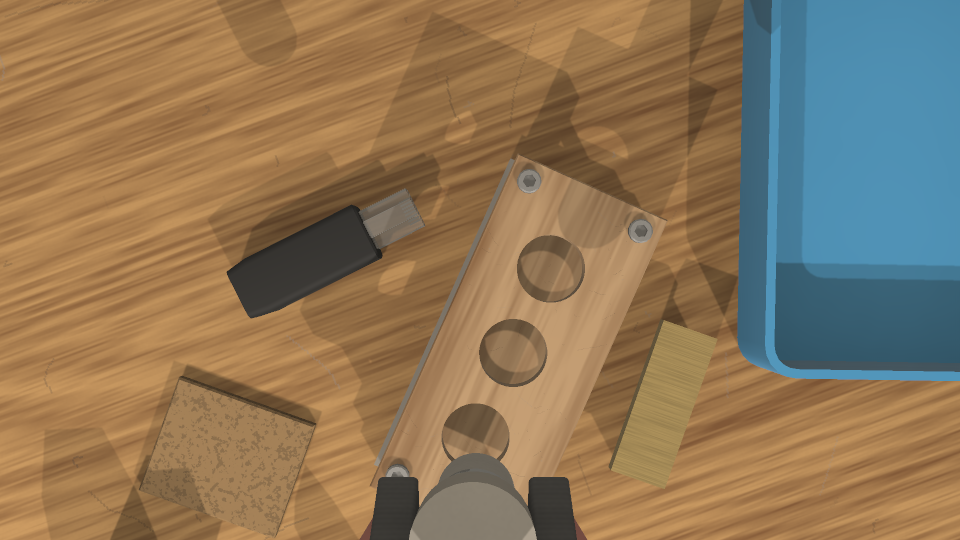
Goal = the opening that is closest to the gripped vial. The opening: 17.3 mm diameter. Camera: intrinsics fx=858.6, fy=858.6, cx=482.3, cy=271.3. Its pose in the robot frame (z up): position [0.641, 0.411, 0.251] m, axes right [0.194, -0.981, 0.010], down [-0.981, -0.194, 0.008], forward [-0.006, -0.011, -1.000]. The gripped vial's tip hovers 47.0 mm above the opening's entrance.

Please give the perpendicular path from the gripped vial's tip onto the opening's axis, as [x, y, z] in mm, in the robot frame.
[1.3, 0.2, 0.0]
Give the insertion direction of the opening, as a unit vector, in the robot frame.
[0.00, 0.00, -1.00]
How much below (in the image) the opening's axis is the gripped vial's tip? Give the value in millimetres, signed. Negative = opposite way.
1.3
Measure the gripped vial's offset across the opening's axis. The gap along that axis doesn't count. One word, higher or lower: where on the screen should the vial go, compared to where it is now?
higher
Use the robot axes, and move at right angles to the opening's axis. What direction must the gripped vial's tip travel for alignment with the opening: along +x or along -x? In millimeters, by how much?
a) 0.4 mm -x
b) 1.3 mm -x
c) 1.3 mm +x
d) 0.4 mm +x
c
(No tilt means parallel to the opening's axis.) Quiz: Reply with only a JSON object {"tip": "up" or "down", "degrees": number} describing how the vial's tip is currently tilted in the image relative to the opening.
{"tip": "down", "degrees": 5.6}
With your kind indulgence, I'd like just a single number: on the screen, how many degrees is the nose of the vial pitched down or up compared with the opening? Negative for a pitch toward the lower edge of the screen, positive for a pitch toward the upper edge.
-5.6°
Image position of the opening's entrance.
(475, 437)
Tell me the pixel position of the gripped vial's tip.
(475, 491)
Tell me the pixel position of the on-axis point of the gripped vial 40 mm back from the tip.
(473, 534)
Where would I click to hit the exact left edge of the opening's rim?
(441, 437)
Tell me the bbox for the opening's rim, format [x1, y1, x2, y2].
[441, 403, 509, 471]
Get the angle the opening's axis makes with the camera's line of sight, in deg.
11.4°
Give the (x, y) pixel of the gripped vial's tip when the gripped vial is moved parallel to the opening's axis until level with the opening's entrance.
(475, 442)
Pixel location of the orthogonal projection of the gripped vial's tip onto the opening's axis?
(475, 484)
